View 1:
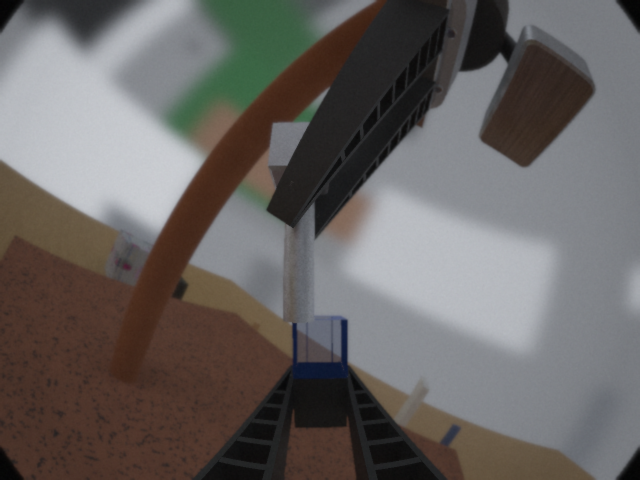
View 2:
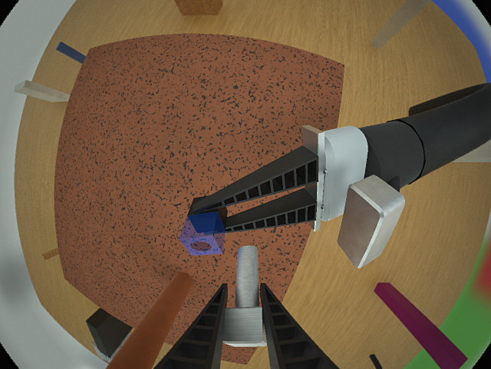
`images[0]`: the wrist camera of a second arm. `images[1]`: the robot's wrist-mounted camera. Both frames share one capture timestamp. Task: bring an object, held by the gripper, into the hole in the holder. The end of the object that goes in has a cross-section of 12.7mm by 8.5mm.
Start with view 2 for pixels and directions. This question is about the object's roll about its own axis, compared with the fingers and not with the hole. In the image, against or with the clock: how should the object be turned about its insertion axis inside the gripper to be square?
with the clock

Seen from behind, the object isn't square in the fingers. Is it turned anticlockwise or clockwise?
anticlockwise

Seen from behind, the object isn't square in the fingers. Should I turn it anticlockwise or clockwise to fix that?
clockwise

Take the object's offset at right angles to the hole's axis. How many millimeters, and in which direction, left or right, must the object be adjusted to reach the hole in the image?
29.6 mm, left

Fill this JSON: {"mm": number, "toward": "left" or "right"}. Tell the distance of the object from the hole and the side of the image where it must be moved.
{"mm": 29.6, "toward": "left"}

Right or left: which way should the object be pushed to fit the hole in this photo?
It should be pushed to the left.

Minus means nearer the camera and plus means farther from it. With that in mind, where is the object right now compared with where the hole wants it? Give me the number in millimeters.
-5.0 mm

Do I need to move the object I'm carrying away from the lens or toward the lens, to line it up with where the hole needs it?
I need to move it away from the lens.
